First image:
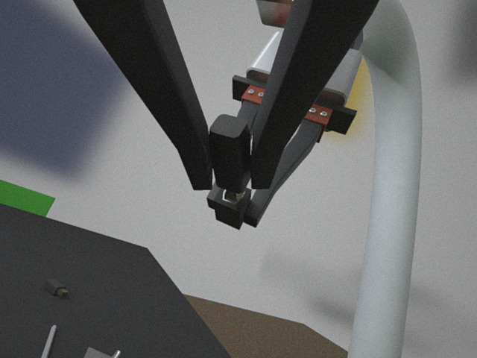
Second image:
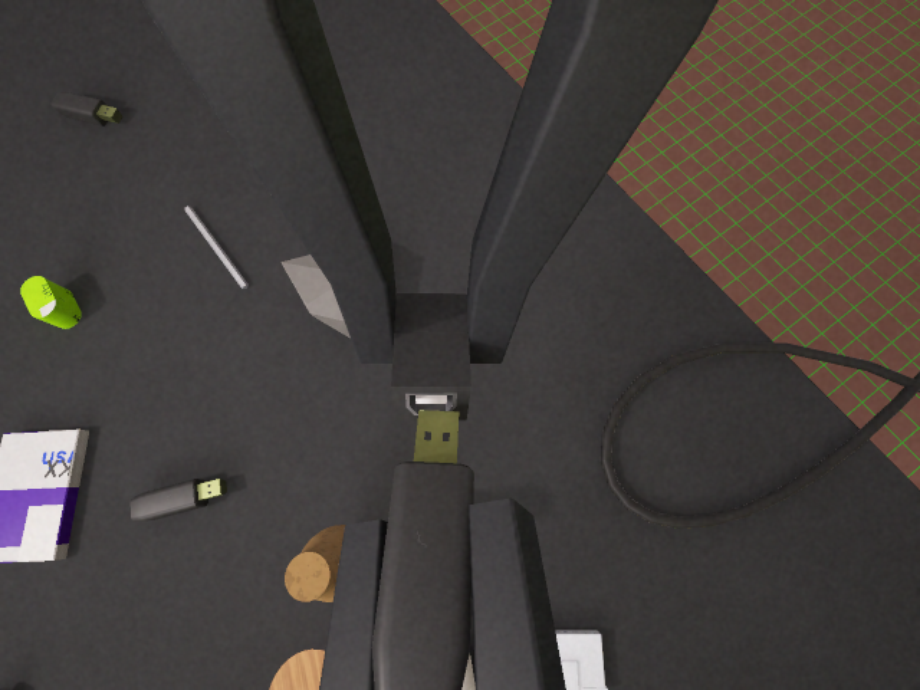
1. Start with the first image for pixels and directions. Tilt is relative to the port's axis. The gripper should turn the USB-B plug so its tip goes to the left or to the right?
So the tip goes to the left.

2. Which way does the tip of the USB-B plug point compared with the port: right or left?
Right

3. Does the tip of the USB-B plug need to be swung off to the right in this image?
No.

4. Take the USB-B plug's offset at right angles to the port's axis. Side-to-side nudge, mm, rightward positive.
-1 mm

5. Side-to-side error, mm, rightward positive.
1 mm

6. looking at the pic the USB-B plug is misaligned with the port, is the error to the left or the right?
to the right

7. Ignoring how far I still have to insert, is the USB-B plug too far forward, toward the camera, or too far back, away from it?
It's too far forward.

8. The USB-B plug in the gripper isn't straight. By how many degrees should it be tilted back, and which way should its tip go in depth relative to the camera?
3°, tip away from the camera

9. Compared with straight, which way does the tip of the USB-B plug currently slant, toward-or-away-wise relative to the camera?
Toward the camera
